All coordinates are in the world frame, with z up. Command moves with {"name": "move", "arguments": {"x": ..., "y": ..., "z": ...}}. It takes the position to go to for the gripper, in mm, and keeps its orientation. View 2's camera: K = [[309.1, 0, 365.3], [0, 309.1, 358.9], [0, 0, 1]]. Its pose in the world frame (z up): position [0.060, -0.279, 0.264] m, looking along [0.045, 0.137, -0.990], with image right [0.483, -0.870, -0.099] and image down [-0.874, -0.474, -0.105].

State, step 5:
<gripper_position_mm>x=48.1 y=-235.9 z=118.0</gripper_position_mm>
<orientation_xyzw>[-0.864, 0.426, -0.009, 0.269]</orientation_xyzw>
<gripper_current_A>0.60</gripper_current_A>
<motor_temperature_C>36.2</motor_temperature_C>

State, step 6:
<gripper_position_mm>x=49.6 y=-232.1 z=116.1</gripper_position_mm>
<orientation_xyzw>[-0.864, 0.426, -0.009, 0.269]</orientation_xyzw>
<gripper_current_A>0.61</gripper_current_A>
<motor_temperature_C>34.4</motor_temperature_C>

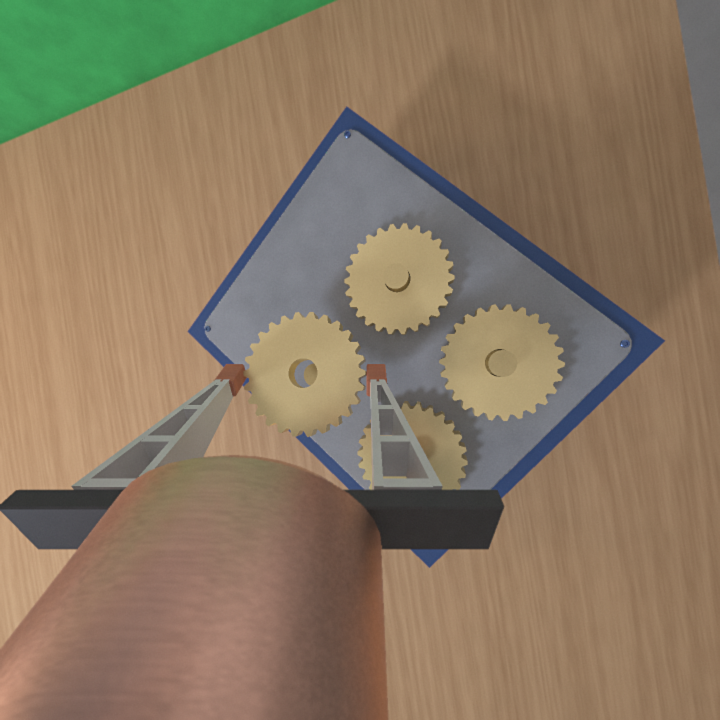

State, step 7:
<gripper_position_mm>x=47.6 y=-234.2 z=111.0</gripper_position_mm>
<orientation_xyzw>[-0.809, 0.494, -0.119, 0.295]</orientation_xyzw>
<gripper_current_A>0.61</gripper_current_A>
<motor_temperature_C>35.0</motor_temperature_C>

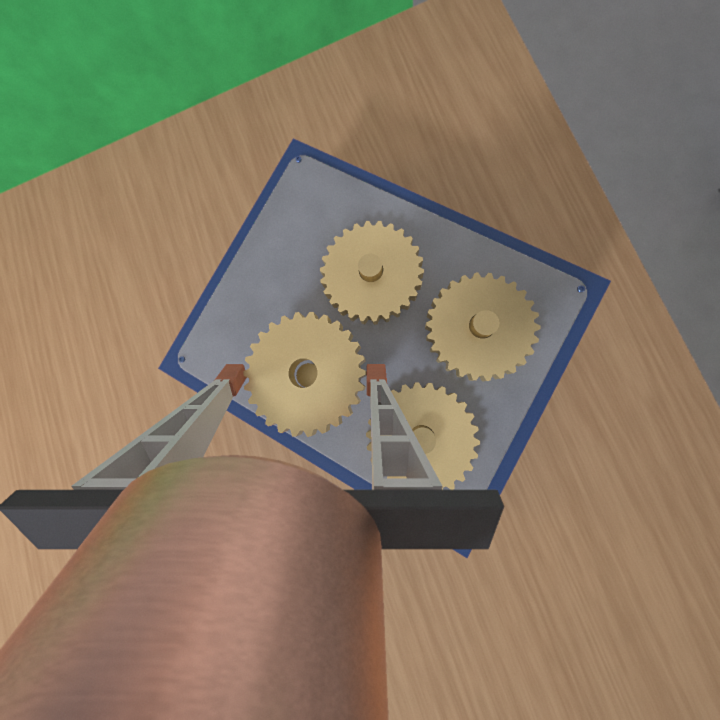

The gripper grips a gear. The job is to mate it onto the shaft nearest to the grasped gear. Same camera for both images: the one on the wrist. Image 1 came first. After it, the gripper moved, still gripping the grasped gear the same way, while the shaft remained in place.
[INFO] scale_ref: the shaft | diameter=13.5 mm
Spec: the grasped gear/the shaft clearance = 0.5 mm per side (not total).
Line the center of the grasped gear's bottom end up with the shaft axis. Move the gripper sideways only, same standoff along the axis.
{"name": "move", "arguments": {"x": 46.1, "y": -231.4, "z": 111.0}}
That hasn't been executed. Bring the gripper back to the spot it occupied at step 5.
{"name": "move", "arguments": {"x": 48.1, "y": -235.9, "z": 118.0}}
